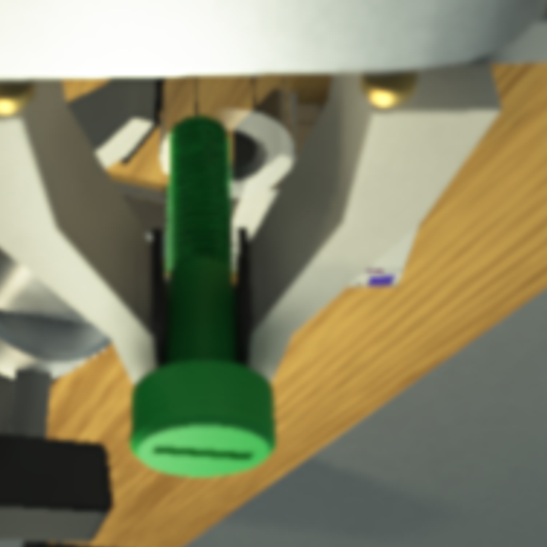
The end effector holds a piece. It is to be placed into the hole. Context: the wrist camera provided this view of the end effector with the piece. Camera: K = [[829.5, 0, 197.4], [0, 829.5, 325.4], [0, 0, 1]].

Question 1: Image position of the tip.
(198, 135)
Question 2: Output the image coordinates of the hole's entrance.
(227, 157)
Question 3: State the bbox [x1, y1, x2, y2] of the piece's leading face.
[169, 114, 228, 155]
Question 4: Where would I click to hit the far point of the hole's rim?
(227, 177)
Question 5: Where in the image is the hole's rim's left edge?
(195, 158)
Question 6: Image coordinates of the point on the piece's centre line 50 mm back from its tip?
(202, 360)
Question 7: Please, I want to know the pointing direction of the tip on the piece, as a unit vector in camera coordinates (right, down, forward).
[-0.01, -0.86, 0.51]
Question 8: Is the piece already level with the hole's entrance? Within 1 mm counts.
yes
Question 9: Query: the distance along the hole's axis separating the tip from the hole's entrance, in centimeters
0.08 cm
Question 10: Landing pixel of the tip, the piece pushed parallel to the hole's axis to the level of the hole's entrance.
(198, 132)
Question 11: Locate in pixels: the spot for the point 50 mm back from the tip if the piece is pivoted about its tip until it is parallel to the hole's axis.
(203, 364)
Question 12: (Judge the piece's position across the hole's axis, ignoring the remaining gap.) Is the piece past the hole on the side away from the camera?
No
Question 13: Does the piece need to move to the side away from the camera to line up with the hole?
Yes
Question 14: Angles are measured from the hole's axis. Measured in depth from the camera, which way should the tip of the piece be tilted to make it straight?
Toward the camera
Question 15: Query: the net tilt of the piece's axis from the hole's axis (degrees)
2 degrees
